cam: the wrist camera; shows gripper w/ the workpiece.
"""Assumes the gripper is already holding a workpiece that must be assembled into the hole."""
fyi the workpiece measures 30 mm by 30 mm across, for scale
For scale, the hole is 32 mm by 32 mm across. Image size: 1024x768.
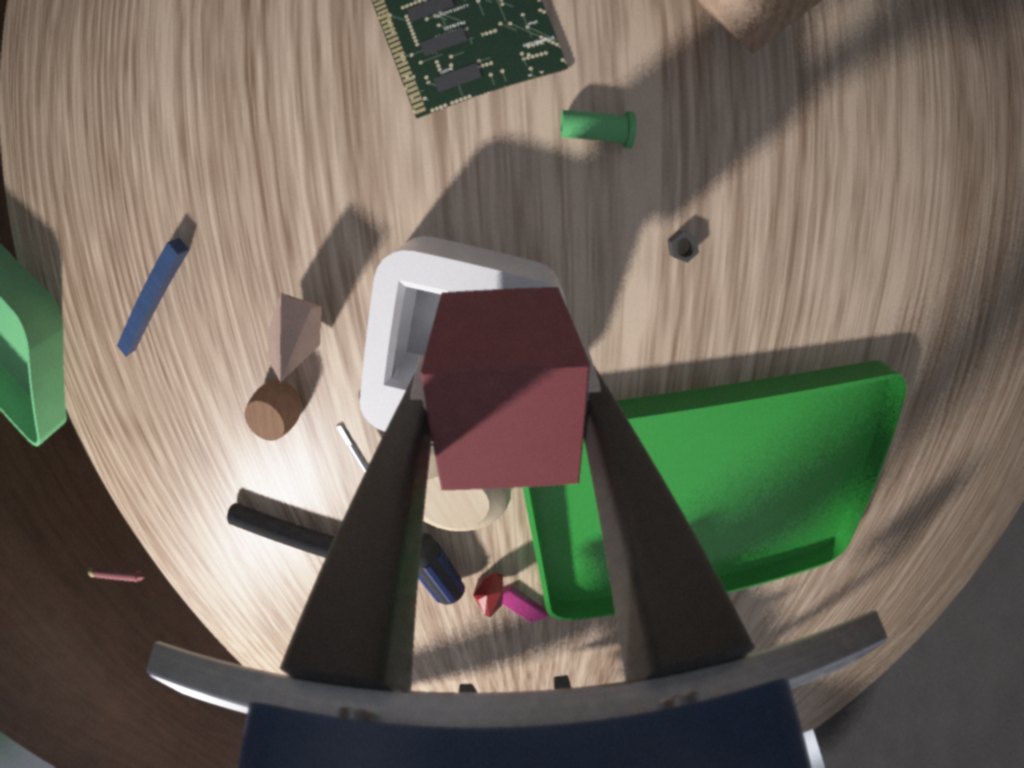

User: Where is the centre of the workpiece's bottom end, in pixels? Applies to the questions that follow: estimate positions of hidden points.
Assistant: (502, 340)

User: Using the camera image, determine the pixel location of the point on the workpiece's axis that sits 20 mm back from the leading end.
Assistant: (504, 378)

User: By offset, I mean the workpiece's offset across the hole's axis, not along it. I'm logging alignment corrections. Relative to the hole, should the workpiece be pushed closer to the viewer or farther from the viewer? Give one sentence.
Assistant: It should be pushed farther from the viewer.

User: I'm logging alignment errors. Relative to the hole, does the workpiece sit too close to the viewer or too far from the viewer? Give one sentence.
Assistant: It sits too close to the viewer.

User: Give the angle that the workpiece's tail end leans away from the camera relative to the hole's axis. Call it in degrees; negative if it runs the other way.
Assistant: 3

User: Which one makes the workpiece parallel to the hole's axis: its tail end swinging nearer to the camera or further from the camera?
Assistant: Nearer

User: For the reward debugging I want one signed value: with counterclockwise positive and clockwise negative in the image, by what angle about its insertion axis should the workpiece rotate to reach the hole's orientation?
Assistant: -16°

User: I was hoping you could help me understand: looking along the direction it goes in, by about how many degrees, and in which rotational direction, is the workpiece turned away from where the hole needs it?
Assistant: 16° counterclockwise

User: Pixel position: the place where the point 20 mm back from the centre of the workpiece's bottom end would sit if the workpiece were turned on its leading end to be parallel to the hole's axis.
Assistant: (498, 373)

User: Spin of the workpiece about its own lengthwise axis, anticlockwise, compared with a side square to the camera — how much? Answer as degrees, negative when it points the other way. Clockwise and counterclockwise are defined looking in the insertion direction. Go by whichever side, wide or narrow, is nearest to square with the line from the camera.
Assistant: -1

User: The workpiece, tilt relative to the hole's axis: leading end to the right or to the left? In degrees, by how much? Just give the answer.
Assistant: Left, 5 degrees

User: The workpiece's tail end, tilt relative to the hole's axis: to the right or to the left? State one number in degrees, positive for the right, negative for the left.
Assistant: 5

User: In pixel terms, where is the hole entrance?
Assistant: (446, 348)

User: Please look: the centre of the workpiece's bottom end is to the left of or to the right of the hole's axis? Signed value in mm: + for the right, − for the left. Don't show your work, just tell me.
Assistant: 15.1

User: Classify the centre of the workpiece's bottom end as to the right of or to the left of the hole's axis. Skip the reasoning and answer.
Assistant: Right

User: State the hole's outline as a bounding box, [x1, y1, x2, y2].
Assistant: [389, 287, 509, 403]

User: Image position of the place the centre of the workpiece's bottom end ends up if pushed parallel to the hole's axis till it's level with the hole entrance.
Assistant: (503, 325)
